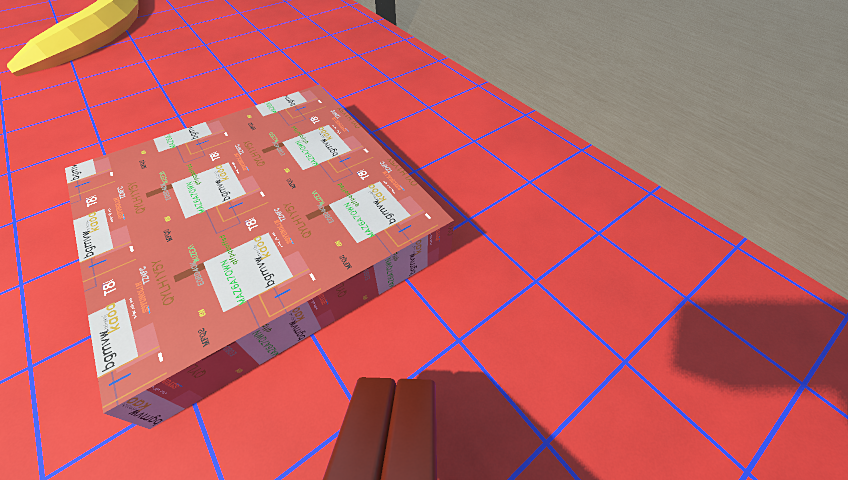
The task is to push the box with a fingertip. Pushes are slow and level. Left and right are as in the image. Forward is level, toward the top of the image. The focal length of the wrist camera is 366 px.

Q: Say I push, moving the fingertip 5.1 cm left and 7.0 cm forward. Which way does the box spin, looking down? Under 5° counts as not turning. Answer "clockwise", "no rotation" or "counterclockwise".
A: no rotation

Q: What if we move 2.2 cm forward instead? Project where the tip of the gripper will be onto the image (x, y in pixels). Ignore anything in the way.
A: [398, 341]

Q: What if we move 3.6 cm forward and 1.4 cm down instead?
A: [402, 322]

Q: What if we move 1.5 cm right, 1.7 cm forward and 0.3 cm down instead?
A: [439, 356]

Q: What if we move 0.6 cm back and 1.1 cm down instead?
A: [397, 429]
